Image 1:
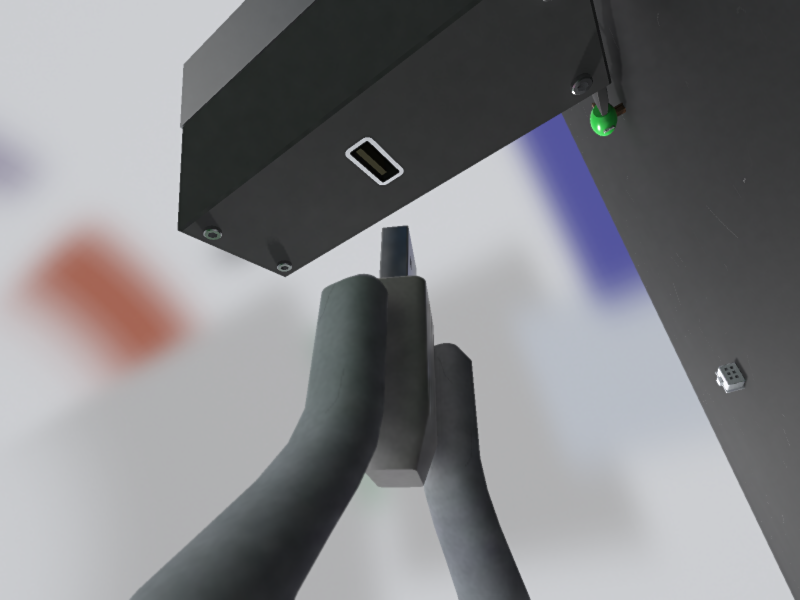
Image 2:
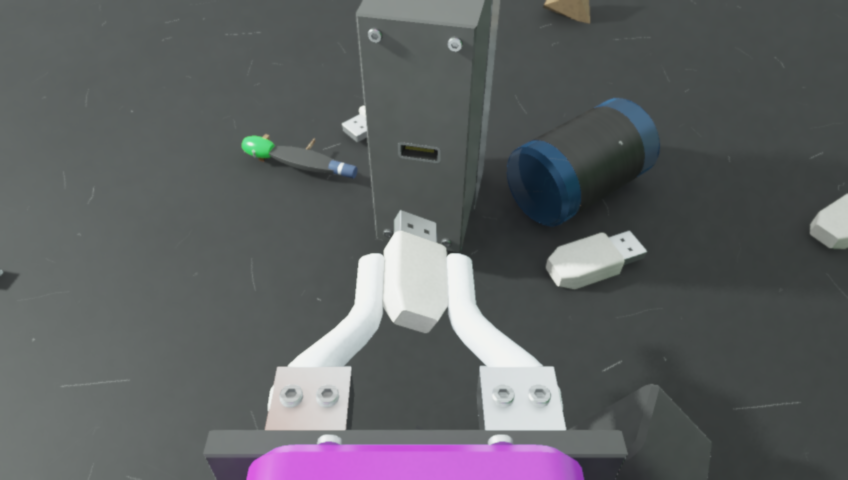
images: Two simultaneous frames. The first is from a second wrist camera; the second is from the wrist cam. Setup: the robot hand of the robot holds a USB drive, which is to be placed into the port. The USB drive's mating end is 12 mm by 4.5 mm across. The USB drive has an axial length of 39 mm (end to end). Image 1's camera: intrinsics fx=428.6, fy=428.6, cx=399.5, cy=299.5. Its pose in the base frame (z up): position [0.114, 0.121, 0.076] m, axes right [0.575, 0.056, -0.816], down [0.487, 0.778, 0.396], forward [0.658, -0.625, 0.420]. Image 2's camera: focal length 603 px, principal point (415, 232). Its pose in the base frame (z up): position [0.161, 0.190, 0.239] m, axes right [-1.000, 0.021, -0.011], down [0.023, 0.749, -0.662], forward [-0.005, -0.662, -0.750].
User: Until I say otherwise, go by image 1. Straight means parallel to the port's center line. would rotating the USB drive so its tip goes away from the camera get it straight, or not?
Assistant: no
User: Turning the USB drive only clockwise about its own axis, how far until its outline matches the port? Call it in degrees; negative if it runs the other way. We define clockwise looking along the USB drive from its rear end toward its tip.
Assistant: -26
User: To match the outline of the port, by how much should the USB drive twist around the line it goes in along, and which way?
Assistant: Anticlockwise, 26°.
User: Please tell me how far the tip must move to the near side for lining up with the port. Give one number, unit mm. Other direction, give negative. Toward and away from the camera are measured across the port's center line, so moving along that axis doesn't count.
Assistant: -6
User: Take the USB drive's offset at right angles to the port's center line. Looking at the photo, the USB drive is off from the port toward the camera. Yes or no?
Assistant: Yes
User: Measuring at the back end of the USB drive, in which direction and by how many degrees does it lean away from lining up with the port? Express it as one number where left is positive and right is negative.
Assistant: +11°
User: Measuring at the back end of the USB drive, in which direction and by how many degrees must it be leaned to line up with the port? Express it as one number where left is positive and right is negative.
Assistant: -11°
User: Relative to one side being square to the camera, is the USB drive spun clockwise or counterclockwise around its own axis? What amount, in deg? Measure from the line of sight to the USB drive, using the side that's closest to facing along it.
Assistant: counterclockwise, 9°
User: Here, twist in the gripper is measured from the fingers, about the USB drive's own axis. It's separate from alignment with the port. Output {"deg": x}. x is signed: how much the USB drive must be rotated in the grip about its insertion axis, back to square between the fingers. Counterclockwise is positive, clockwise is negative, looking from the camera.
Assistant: {"deg": 26}
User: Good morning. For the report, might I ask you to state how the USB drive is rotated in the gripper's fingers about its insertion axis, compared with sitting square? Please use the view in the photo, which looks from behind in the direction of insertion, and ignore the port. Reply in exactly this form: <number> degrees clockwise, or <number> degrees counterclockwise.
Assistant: 26 degrees clockwise
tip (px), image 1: (400, 249)
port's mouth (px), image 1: (375, 162)
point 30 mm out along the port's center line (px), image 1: (402, 279)
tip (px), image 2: (415, 221)
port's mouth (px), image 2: (419, 152)
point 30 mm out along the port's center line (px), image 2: (397, 218)
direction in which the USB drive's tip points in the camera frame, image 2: [0.00, -0.68, 0.73]
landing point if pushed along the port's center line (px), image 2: (433, 162)
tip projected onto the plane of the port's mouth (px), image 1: (374, 141)
